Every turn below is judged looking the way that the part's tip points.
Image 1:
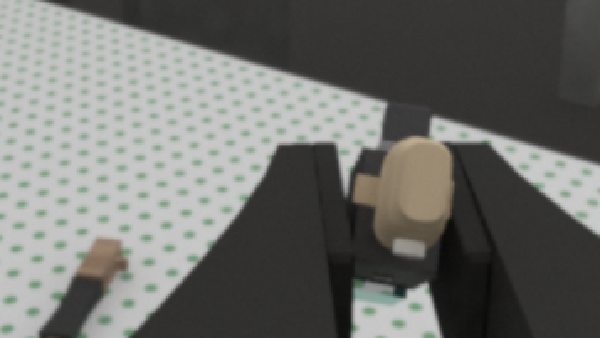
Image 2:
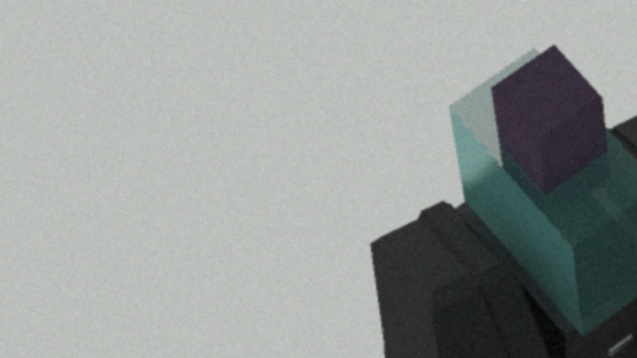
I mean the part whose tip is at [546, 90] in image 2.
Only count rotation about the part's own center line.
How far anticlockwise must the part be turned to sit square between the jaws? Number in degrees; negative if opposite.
10
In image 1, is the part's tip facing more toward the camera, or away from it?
Away
